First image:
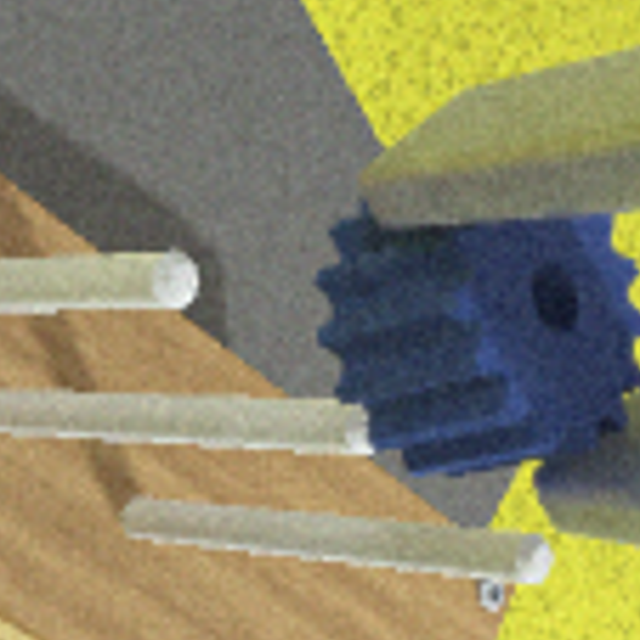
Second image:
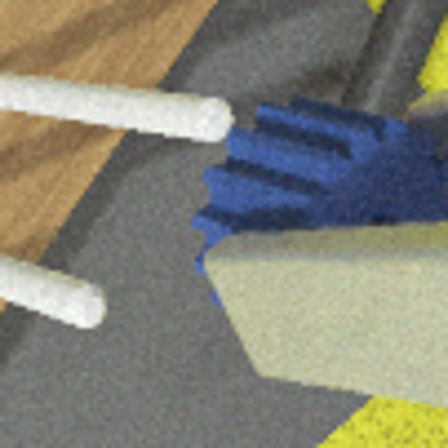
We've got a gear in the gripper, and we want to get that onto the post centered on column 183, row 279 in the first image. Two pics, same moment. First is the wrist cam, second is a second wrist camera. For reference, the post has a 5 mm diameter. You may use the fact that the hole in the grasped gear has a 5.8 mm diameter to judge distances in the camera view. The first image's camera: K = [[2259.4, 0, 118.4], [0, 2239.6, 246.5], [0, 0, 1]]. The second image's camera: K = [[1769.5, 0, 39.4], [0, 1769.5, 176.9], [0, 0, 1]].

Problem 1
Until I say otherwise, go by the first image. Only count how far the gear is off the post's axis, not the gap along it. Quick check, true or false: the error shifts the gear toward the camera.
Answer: False

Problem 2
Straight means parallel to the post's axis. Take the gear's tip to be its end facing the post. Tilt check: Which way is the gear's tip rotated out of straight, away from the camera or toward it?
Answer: The tip is rotated 5.7° toward the camera.

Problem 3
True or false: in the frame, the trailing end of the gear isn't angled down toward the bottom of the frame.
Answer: True

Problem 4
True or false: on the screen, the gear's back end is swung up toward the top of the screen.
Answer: True

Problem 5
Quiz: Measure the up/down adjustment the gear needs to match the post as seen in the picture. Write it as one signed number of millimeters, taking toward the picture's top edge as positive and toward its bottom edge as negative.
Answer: +5.0 mm

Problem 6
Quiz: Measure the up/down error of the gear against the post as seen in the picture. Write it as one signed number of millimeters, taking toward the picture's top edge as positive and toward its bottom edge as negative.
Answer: -5.0 mm
